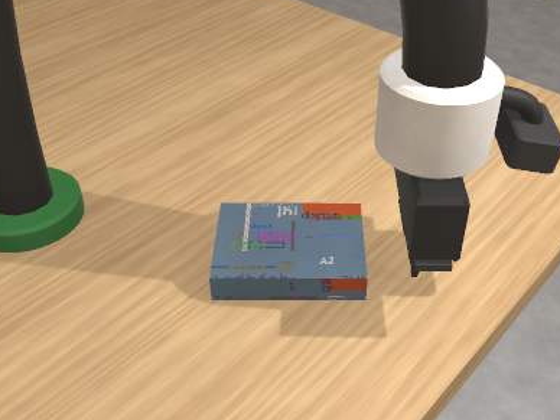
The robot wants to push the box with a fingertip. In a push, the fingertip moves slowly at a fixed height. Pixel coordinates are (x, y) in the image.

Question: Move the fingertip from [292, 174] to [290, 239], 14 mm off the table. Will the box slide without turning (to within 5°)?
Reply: Yes

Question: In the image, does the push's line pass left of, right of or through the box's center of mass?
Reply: Through it

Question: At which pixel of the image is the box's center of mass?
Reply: [290, 249]
